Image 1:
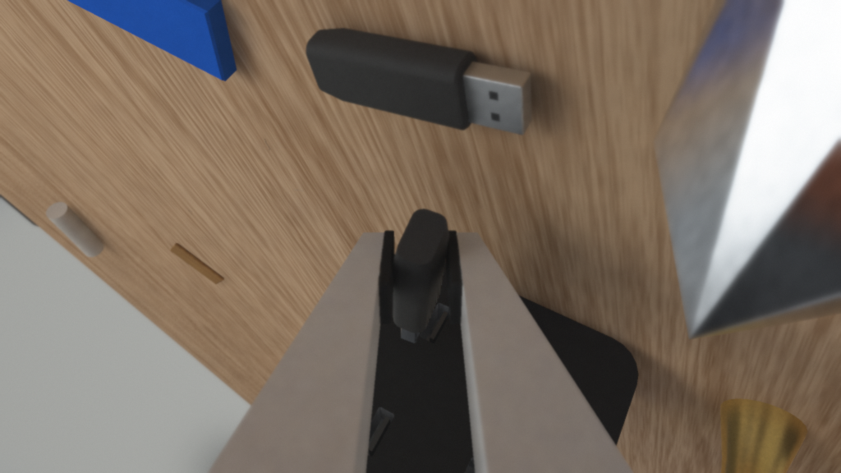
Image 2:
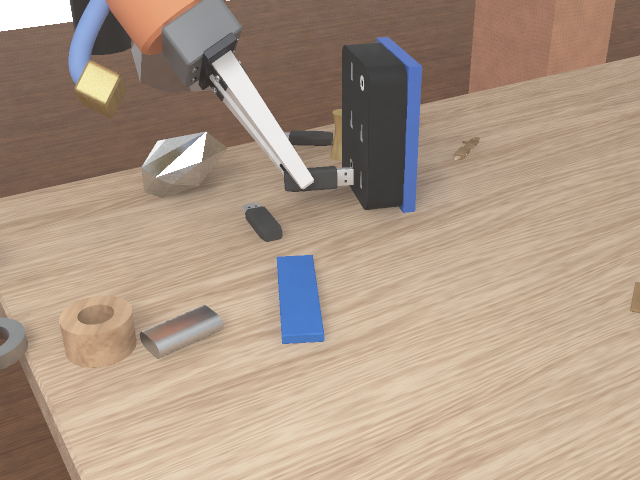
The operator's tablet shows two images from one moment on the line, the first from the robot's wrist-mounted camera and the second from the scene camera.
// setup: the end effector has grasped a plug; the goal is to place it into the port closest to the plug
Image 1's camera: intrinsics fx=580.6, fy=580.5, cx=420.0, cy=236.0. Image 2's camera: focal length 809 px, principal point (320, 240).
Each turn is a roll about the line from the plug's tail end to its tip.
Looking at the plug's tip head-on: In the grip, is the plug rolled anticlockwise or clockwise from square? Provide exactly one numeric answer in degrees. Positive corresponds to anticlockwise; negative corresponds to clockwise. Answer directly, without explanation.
21
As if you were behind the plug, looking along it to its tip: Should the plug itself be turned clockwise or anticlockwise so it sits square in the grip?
Anticlockwise
